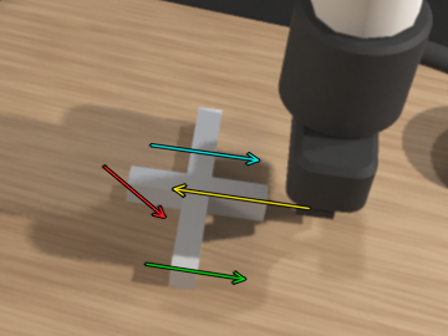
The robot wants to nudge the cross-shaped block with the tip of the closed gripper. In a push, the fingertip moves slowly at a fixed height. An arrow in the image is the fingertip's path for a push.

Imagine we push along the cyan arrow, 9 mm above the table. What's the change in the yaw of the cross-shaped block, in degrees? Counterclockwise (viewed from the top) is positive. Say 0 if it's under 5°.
-40
